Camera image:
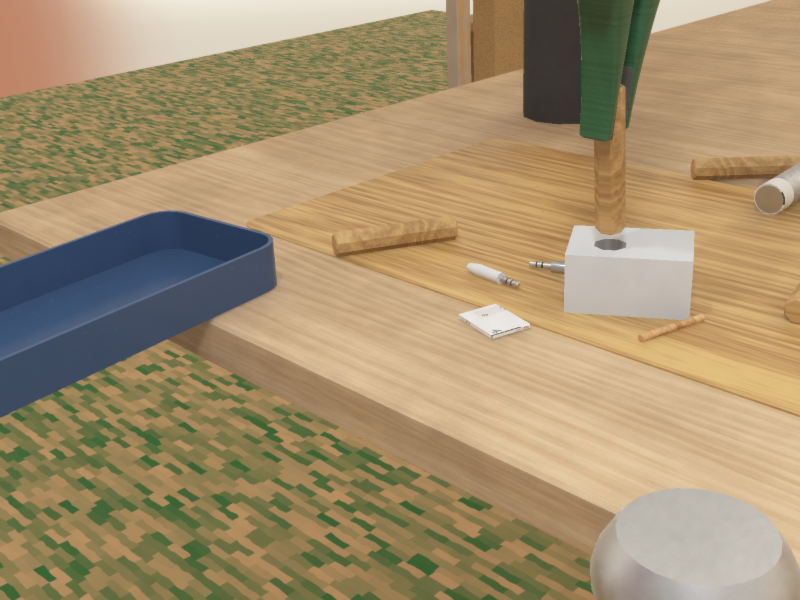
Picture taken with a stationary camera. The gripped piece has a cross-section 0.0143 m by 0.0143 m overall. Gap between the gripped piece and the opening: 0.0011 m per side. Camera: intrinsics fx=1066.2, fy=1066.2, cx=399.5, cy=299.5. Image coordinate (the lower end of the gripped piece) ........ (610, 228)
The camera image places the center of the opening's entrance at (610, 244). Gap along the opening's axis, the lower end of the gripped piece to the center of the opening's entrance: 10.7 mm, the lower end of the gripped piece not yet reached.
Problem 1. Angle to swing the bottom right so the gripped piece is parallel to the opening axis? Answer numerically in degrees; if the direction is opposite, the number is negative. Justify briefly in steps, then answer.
Bottom at (610, 228)
30 mm back along its center line: (609, 176)
If it were straight, that would be at (612, 173)
The difference has a component of 2.4 px left
At about 1.99 px/mm, that's 2.4 / 1.99 = 1.2 mm
Its tail end leans asin(1.2 / 30) = 2° that way, so its bottom points right
Final answer: -2
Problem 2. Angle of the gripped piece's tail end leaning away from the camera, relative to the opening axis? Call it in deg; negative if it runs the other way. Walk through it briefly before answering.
If it were straight, the gripped piece would be seen about 70° from end-on
It's seen about 62° from end-on
Its tail end leans 70 - 62 = 8° toward the camera, so its bottom points away from the camera
Final answer: -8
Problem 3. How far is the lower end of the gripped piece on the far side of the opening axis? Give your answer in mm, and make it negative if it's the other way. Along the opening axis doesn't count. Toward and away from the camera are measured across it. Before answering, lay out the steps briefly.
Bottom at (610, 228), opening at (610, 244)
Gap along the axis ≈ 10.7 mm
Pushed straight in, it lands at (609, 248)
Its miss has a component of 3.5 px toward the camera
Scale that way ≈ 0.68 px/mm
Offset = 3.5 / 0.68 = 5.1 mm
Final answer: -5.1
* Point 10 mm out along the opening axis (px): (611, 226)
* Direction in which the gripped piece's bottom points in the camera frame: [0.11, 0.85, 0.52]
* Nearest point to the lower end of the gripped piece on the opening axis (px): (611, 225)
